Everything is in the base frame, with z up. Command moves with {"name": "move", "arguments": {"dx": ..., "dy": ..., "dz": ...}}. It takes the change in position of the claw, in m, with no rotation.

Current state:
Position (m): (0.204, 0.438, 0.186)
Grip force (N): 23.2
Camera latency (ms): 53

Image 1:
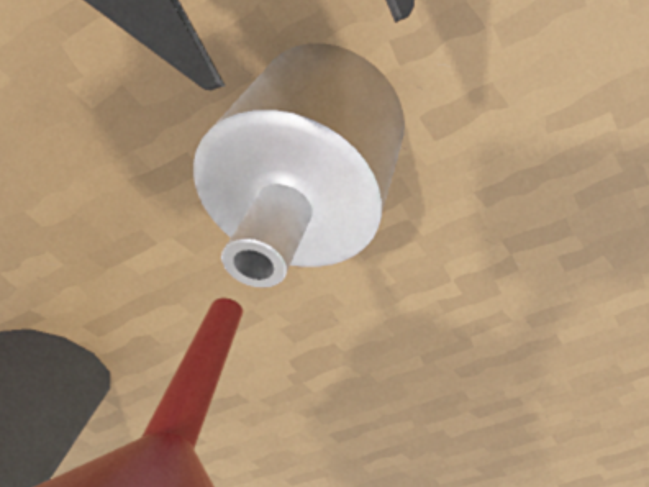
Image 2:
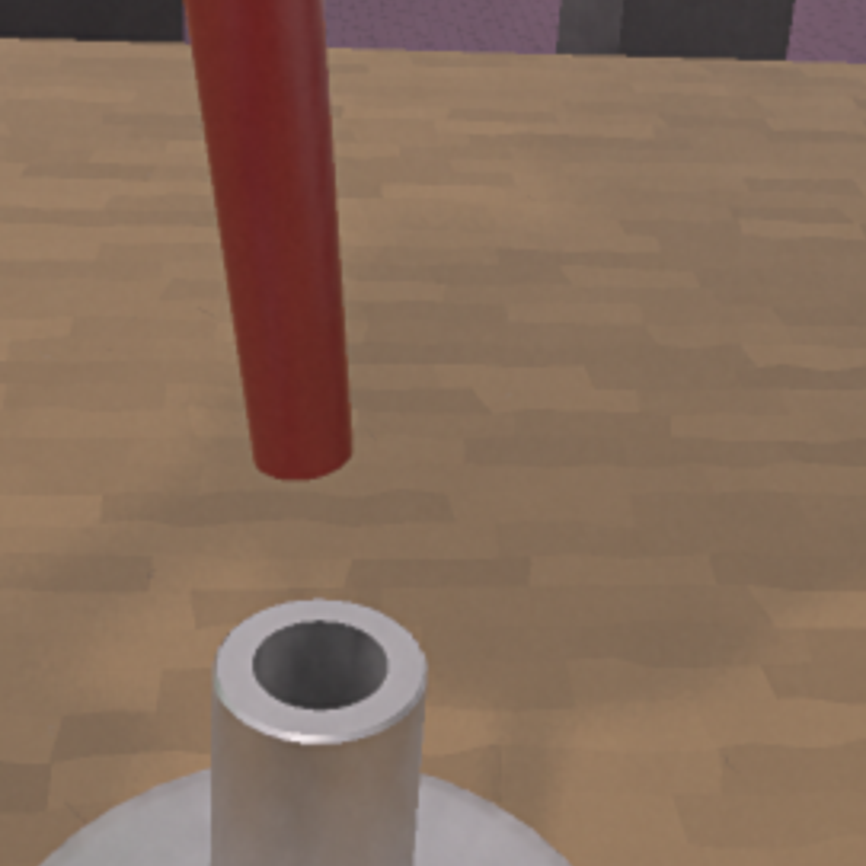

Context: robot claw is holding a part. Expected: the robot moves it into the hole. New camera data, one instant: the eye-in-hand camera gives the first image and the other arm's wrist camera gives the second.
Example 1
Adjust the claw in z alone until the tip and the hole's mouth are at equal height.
{"name": "move", "arguments": {"dx": 0.000, "dy": 0.000, "dz": -0.021}}
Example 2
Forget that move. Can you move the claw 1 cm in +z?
{"name": "move", "arguments": {"dx": 0.000, "dy": 0.000, "dz": 0.010}}
